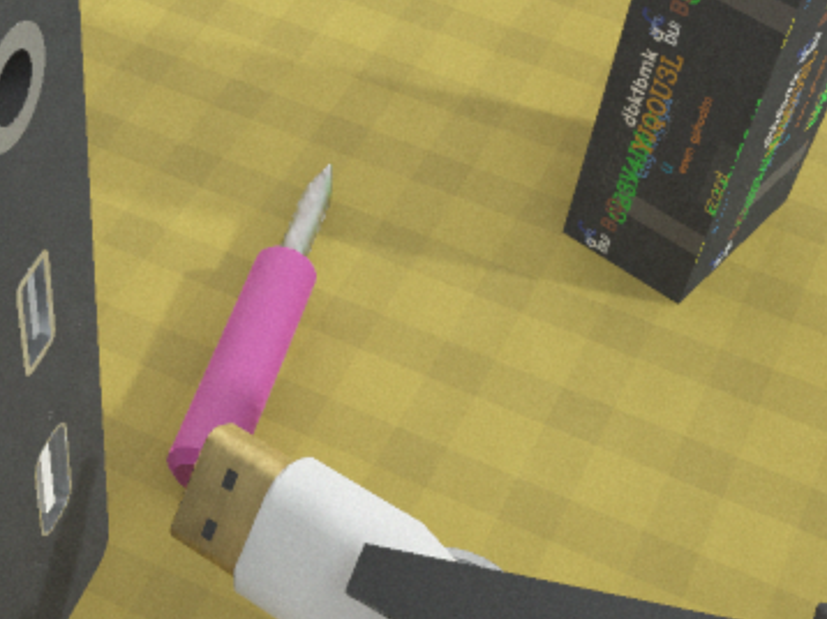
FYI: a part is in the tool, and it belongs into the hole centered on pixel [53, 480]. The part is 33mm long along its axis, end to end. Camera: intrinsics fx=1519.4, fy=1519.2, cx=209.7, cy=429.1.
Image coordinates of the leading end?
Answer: (200,479)
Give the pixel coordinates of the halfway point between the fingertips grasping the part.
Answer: (356,580)
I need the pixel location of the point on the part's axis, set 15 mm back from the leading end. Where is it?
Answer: (301,542)
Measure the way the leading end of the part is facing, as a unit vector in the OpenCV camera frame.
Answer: [-0.78, -0.48, 0.40]
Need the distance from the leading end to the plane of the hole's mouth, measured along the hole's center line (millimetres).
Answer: 14.9
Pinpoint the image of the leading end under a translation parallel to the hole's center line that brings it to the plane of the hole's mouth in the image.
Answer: (89,438)
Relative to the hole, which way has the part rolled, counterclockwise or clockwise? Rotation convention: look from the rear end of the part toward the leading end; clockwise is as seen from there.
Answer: clockwise
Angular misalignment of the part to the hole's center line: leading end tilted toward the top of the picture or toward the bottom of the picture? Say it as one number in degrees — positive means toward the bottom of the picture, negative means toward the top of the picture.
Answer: -11
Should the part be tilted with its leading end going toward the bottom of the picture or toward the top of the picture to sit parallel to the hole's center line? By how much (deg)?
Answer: 11 deg down
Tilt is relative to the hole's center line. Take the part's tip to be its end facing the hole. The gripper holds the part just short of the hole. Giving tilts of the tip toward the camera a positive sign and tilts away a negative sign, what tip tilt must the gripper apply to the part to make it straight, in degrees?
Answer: +11°
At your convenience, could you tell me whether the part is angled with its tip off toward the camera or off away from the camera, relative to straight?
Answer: Away
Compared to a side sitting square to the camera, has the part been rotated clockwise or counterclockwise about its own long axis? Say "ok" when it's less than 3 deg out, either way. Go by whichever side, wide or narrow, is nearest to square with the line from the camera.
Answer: counterclockwise
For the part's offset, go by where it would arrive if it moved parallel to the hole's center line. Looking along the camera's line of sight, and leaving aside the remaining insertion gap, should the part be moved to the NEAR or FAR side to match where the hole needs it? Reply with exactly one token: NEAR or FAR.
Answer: NEAR
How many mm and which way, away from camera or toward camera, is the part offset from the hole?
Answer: 7.3 mm away from the camera.
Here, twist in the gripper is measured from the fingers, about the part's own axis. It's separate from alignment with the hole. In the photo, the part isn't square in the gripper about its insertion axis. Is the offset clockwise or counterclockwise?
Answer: Counterclockwise
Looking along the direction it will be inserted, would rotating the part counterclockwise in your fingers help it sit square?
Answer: No
